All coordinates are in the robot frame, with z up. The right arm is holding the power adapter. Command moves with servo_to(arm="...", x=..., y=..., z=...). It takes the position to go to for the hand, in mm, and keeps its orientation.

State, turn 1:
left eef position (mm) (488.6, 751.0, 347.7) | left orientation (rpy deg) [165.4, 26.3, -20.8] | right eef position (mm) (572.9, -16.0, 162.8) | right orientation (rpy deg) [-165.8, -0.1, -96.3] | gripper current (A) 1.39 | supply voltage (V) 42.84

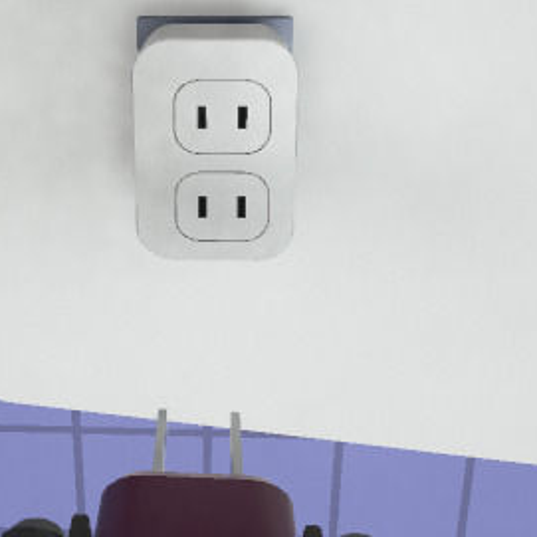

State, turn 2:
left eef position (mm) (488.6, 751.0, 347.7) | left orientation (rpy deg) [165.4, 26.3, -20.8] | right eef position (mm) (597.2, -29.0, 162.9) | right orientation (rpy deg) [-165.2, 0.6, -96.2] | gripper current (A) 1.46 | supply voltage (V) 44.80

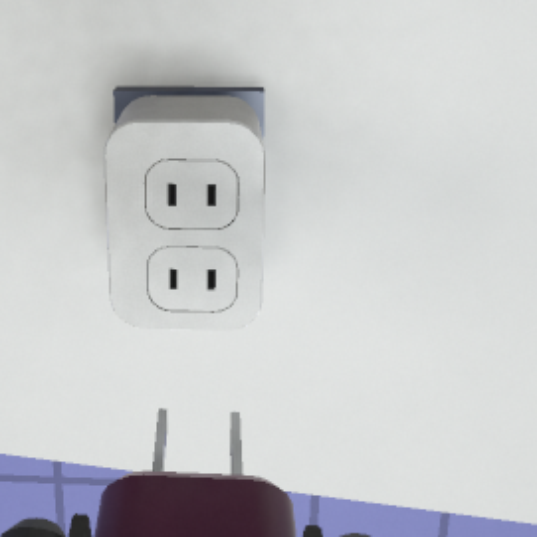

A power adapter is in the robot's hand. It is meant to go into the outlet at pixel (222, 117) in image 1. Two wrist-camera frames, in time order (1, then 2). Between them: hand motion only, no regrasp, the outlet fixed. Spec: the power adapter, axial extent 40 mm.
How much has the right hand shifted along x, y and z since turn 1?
(24.3, -13.0, 0.1)

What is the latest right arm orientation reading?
[-165.2, 0.6, -96.2]

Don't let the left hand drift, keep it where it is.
servo_to(arm="left", x=488.6, y=751.0, z=347.7)
